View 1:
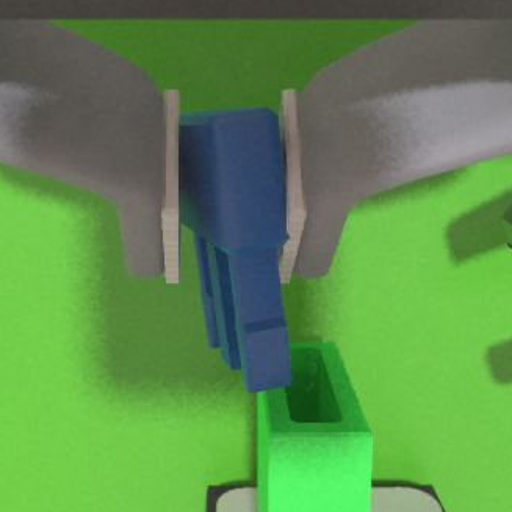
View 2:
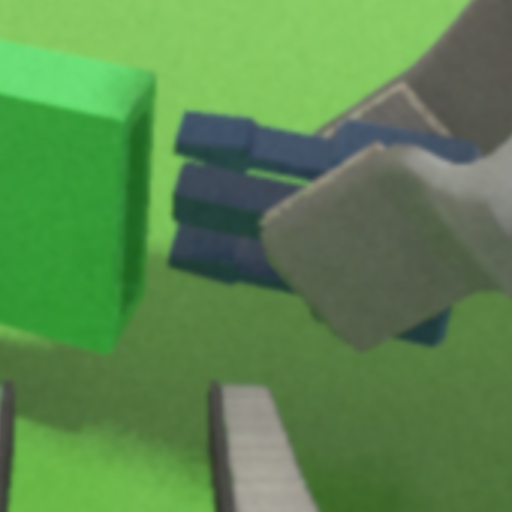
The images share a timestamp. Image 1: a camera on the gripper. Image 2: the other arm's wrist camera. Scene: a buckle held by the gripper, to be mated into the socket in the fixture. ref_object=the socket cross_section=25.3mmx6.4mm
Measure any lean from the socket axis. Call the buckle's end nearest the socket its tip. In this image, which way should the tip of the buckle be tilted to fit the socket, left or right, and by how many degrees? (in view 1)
Left, 7 degrees

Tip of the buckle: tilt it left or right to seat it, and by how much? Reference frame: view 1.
Left by 7°

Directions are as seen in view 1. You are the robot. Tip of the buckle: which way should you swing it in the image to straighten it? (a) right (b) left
b

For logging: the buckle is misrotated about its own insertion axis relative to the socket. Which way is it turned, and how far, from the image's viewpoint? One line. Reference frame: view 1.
counterclockwise 15 degrees

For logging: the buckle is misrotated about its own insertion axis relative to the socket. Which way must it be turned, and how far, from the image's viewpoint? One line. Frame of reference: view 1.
clockwise 15 degrees

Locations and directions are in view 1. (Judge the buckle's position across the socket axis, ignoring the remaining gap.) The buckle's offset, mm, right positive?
-8 mm

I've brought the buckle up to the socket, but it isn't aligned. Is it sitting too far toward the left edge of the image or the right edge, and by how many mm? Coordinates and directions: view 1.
The left edge, 8 mm

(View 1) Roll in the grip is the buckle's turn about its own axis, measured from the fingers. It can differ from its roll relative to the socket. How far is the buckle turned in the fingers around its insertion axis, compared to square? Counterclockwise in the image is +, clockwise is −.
12°

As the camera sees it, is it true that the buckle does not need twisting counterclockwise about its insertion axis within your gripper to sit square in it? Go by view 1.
Yes

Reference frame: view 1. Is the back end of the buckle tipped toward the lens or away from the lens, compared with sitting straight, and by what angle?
Away from the lens, 2°

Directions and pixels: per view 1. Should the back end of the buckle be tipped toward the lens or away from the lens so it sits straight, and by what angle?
Toward the lens, 2°

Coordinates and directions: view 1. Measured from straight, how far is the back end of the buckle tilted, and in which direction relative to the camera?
2°, away from the camera
